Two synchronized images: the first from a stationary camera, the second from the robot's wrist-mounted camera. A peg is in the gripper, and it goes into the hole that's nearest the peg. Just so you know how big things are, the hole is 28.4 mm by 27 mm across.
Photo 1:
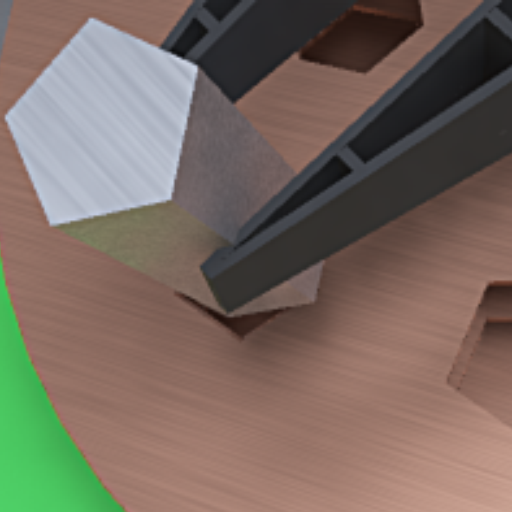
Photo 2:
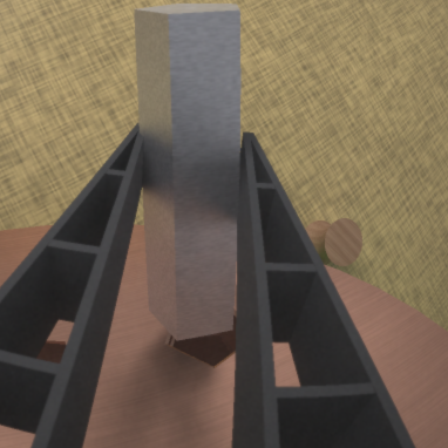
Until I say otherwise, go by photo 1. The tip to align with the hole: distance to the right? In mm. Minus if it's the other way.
-4.9

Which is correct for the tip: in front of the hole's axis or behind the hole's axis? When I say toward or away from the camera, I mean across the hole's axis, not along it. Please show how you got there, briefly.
Photo 1: tip at (265, 250), hole at (246, 269)
Photo 2: tip at (194, 311), hole at (208, 330)
Let g be the gap along the axis, d the offset away from photo 1's camera, and s the offset to the right in photo 1
s ≈ 4.9 mm
In photo 1 it looks 1.8 mm out along the axis: 0.41 g + 0.91 d - 0.02 s = 1.8
In photo 2 it looks 5.3 mm out along the axis: 0.58 g - 0.19 d - 0.8 s = 5.3
Solving: g = 14.4 mm, d = -4.4 mm
So: in front

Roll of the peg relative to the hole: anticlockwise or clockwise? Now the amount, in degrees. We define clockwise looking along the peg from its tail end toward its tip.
clockwise, 28 deg

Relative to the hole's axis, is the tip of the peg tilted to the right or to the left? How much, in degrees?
right, 9 deg

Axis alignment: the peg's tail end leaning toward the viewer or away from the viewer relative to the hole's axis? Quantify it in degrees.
toward, 9 deg

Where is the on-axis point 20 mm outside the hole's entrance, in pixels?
(230, 231)

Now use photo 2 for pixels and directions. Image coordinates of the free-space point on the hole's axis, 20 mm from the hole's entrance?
(215, 296)

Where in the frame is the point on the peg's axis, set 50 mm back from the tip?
(194, 175)

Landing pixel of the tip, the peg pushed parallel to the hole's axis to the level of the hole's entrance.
(190, 336)

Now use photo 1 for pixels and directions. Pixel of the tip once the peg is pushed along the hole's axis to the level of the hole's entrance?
(275, 277)

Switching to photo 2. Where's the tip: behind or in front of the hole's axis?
in front
